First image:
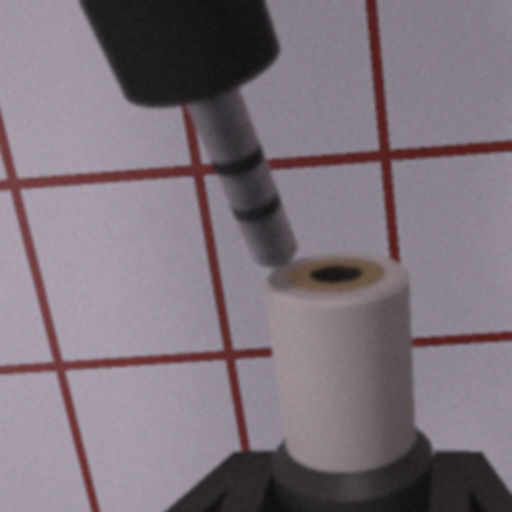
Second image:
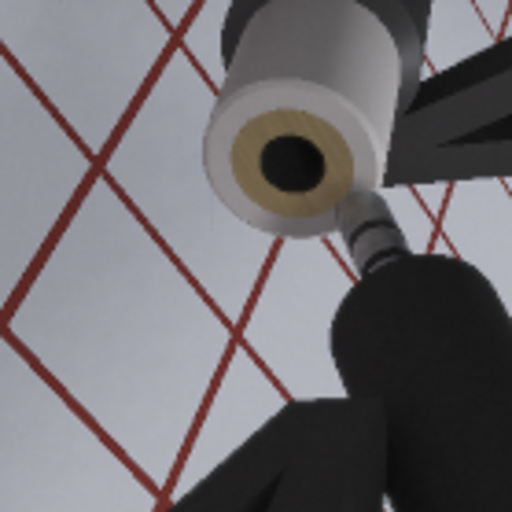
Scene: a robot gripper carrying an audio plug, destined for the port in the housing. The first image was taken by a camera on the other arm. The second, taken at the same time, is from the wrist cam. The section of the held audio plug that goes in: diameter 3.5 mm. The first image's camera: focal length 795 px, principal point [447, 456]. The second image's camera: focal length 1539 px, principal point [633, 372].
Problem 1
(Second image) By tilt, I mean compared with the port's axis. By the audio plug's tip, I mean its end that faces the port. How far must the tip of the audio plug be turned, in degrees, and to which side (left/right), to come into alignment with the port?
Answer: 18 degrees, right
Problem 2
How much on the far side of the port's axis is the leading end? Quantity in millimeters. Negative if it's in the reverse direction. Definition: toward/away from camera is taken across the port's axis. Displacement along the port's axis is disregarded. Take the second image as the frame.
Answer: +1
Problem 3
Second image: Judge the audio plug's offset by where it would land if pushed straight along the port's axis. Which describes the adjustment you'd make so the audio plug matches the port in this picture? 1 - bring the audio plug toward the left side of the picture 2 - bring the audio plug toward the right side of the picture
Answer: 1
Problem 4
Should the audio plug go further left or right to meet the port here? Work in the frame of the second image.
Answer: left
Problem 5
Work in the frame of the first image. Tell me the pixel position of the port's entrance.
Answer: [336, 274]
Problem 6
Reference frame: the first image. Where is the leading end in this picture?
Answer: [277, 258]
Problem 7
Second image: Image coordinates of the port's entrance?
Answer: [292, 164]
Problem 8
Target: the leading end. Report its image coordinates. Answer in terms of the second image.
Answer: [360, 210]
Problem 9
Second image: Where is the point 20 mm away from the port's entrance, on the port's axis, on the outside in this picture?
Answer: [244, 339]
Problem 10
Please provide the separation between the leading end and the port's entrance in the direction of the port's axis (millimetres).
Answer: 2 mm
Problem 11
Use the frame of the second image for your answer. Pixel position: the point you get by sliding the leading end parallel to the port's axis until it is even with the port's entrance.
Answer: [363, 192]
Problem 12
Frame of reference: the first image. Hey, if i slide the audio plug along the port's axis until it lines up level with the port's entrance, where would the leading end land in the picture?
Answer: [281, 288]
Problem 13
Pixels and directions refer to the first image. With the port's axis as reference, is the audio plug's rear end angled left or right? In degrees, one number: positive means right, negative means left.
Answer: -12
